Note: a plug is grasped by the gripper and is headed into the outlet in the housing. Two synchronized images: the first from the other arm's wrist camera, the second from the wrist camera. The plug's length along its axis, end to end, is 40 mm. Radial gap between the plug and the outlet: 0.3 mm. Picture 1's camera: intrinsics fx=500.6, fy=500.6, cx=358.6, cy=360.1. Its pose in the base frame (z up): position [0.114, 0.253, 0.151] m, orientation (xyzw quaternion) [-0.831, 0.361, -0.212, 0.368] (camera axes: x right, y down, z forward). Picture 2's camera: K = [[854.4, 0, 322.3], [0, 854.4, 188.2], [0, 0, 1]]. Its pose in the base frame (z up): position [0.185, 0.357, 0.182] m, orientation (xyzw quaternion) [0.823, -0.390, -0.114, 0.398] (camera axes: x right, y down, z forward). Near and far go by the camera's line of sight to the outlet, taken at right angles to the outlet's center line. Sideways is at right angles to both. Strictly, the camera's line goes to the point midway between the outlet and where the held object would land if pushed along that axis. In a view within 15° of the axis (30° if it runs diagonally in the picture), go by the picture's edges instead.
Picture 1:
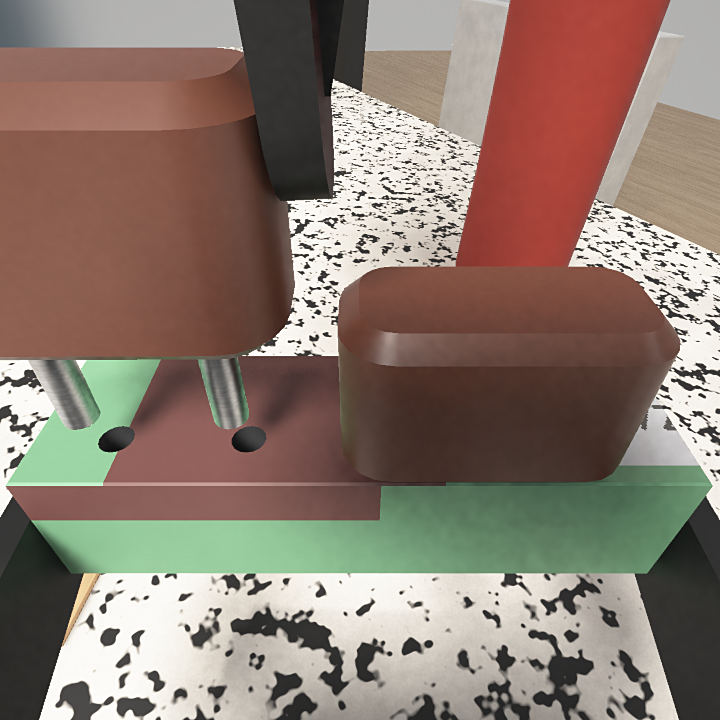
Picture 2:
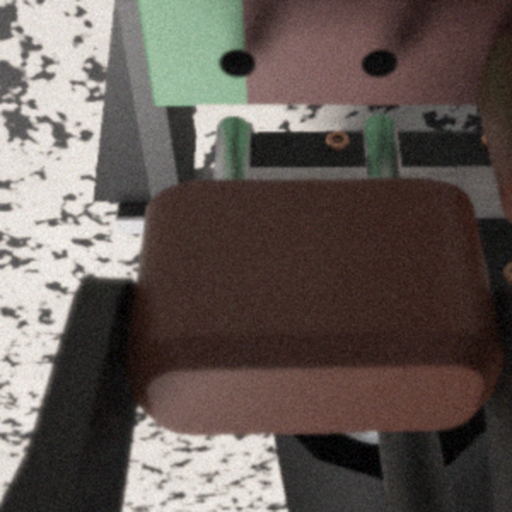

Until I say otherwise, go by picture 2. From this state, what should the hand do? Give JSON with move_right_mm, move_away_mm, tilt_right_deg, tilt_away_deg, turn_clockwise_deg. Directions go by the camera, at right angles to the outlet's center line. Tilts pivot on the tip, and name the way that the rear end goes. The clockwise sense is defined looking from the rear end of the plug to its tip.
{"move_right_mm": 0.6, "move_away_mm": -3.6, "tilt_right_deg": 0, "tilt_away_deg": 0, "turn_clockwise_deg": 0}
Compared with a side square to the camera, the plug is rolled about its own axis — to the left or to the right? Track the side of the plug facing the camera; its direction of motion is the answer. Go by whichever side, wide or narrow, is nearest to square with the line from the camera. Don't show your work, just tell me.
Right
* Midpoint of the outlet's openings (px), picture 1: (182, 439)
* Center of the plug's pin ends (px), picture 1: (158, 419)
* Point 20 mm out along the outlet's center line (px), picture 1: (144, 326)
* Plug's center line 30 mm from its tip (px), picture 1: (70, 187)
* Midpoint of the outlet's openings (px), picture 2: (308, 63)
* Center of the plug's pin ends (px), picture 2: (306, 124)
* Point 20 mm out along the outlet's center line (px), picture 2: (313, 174)
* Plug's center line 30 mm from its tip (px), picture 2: (313, 319)
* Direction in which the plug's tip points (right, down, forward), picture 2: [-0.04, -0.75, 0.66]
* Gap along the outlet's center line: 8 mm
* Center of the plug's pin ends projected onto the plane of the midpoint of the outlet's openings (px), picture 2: (305, 84)
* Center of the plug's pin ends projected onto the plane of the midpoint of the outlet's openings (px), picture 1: (172, 459)
